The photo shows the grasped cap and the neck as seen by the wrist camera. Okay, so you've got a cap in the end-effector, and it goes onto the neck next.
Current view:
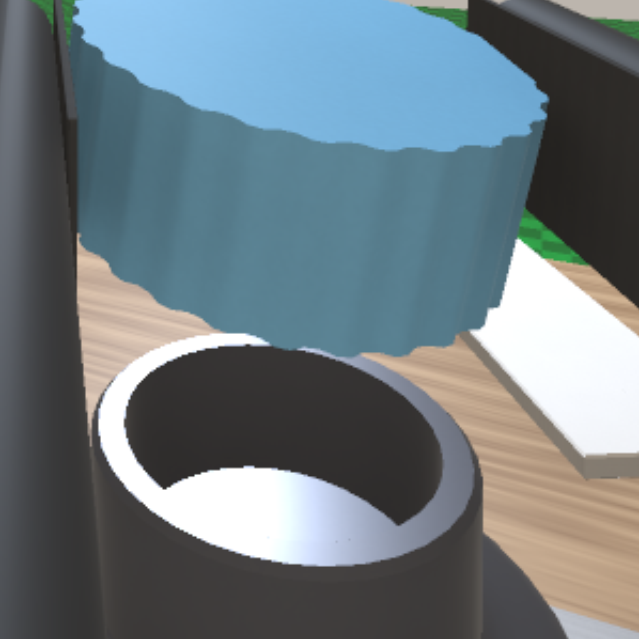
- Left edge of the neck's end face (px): [101, 405]
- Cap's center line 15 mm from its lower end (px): [289, 79]

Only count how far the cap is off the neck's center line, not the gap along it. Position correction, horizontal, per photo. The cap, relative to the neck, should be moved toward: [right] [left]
Right

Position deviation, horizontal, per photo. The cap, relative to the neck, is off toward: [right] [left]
Left
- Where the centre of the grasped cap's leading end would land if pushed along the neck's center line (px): [268, 431]
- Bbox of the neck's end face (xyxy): [99, 332, 473, 565]
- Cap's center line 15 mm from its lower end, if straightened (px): [266, 70]

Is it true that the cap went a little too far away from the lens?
No
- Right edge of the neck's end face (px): [470, 452]

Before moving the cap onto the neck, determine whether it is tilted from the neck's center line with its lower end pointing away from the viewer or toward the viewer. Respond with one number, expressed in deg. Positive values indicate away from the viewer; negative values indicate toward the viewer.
7

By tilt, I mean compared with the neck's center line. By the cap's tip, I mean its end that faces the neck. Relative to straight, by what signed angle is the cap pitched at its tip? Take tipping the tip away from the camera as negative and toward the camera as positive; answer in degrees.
-7°

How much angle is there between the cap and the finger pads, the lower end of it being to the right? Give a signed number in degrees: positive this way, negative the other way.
-6
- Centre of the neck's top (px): [277, 427]

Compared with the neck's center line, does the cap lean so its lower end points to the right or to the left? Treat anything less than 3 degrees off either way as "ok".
Left
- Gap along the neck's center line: 26 mm
